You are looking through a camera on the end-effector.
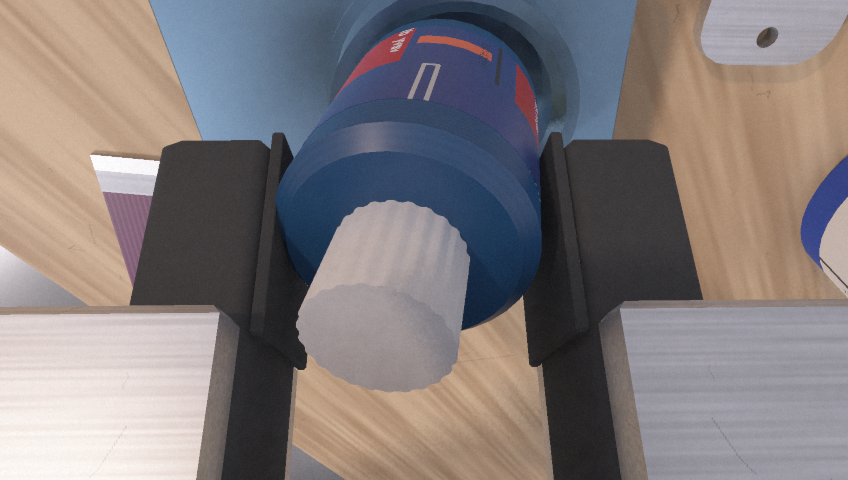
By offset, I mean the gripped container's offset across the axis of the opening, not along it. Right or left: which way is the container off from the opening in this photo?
It's off to the left.
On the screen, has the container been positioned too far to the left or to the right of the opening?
It has been positioned too far to the left.
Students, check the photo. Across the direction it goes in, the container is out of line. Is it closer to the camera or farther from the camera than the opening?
Closer
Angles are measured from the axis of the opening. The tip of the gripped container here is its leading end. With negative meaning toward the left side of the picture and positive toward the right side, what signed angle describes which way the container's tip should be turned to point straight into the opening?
-10°
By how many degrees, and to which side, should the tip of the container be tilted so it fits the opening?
10° to the left
